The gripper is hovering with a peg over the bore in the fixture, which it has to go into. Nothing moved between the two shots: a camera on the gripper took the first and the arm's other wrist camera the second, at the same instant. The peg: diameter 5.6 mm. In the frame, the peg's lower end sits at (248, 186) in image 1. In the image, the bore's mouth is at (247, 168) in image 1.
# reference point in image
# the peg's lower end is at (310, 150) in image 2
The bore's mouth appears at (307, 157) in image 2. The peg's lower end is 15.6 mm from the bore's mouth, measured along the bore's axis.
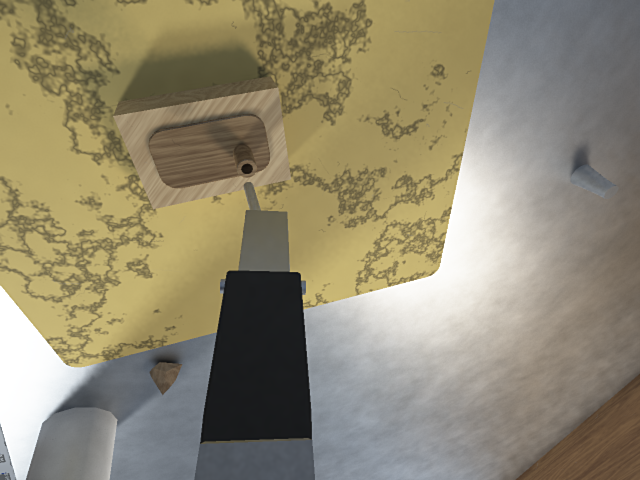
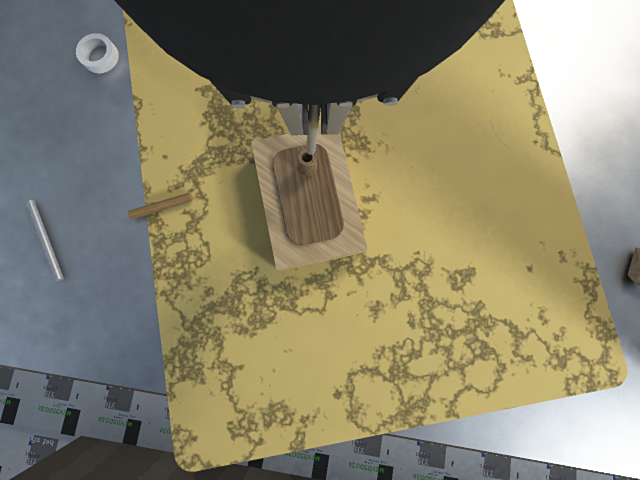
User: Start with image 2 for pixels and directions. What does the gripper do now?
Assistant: Swing the peg's tail end 4° to the left, pivoting on its tip. Shift the peg 2.6 mm to the left and 1.6 mm away from the viewer. Then guide it straight in.
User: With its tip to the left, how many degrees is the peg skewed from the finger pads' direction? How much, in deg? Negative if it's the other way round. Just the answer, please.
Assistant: 3
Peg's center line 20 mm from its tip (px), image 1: (254, 206)
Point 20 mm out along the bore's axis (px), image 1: (252, 185)
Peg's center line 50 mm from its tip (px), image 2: (314, 109)
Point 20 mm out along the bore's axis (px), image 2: (305, 145)
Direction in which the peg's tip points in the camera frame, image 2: [-0.05, 0.19, 0.98]
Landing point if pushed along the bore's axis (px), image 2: (311, 159)
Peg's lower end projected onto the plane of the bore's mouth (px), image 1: (244, 173)
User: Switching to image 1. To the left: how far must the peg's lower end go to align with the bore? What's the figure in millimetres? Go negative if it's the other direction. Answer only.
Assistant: -2.0
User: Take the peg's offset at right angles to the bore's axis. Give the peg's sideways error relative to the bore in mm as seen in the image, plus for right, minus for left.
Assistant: -2.0 mm
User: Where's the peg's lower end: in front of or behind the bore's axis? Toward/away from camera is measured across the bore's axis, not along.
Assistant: Behind
